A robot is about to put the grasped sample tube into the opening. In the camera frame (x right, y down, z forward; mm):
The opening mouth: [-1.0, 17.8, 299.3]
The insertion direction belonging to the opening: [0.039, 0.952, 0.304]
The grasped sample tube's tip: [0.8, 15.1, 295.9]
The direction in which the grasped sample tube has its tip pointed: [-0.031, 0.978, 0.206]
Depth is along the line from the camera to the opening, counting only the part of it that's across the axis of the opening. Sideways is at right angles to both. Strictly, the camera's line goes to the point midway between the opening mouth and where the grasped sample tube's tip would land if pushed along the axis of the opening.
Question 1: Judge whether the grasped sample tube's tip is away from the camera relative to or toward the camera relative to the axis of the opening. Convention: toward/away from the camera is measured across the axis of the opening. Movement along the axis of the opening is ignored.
Toward
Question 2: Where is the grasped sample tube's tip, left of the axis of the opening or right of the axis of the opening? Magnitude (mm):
Right, 1.9 mm
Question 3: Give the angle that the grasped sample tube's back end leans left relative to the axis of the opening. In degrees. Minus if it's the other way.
-4
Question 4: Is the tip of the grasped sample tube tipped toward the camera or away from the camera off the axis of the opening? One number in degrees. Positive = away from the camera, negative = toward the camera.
-6
